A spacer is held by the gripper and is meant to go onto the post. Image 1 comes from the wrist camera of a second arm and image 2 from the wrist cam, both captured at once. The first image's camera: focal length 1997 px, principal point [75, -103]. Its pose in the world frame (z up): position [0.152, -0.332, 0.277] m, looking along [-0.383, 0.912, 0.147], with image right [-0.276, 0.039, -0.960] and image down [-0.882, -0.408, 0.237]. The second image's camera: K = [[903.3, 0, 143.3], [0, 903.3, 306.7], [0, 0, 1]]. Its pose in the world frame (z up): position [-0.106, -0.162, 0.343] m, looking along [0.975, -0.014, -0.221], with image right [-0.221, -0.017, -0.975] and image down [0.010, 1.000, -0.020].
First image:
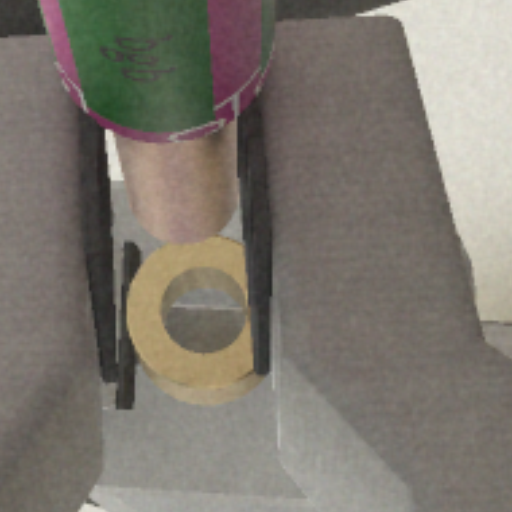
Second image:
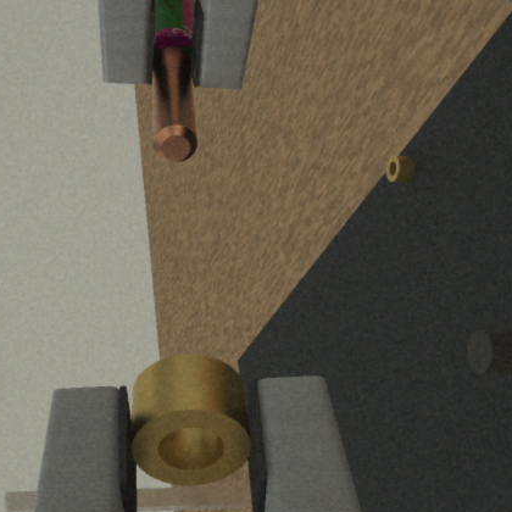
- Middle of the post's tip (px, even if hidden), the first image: [184, 193]
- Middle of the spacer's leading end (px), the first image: [203, 309]
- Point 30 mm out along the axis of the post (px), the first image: [195, 276]
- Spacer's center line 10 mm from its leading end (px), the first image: [206, 327]
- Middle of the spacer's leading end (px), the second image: [188, 392]
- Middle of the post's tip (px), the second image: [175, 148]
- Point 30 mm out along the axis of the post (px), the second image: [180, 239]
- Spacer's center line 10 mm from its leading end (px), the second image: [190, 444]
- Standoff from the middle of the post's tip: 63 mm
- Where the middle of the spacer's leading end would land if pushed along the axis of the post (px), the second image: [175, 163]
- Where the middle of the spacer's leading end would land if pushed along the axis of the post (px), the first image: [184, 149]
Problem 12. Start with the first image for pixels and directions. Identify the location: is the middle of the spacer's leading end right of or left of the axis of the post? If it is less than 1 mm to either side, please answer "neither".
neither
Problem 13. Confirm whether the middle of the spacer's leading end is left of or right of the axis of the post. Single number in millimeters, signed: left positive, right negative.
0
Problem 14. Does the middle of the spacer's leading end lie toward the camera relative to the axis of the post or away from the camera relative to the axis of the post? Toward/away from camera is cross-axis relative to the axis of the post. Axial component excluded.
Away
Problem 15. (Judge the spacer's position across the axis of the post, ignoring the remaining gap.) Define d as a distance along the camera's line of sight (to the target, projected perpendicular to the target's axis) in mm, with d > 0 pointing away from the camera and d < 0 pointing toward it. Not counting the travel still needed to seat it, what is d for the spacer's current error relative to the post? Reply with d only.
4
